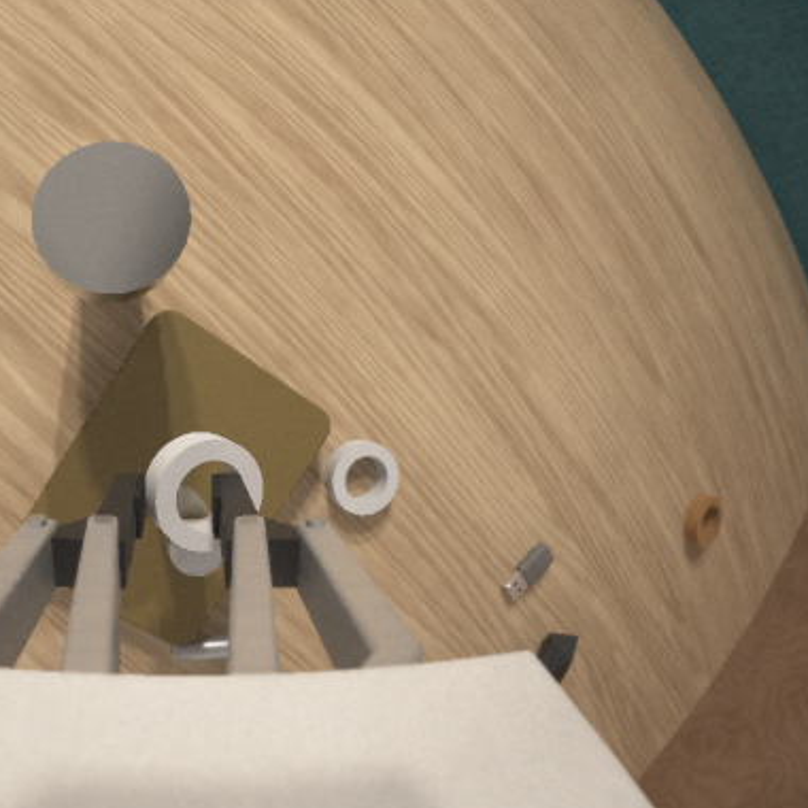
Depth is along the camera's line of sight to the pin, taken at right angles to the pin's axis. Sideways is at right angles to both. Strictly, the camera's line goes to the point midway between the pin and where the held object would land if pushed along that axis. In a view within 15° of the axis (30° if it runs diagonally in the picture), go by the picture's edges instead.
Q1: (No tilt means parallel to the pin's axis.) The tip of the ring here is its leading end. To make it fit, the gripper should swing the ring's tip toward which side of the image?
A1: Right
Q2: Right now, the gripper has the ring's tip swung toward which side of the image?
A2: Left
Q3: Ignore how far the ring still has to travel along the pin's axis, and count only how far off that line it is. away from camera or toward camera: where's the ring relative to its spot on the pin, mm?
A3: toward camera, 19 mm
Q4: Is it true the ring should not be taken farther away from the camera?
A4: No
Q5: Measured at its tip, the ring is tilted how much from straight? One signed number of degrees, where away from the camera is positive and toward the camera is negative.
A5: -11°
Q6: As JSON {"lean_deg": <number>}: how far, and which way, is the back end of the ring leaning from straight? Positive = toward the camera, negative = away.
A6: {"lean_deg": -11}
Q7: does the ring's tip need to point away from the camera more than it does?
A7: yes
